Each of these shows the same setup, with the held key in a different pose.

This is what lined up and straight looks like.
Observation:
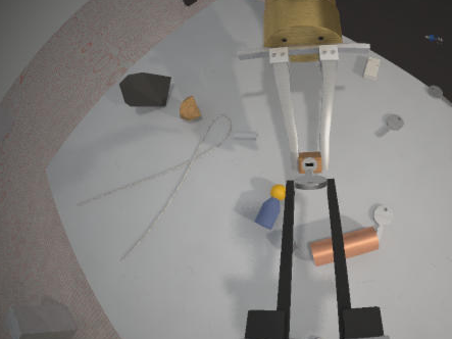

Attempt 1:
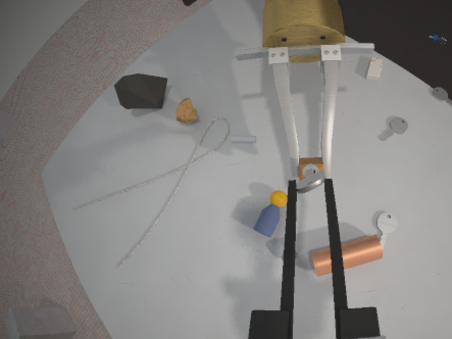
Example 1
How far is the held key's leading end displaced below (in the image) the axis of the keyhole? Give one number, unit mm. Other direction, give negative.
-2.6

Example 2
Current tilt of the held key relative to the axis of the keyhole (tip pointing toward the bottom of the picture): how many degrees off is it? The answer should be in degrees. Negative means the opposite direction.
0

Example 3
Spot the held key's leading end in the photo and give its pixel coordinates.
[310, 170]
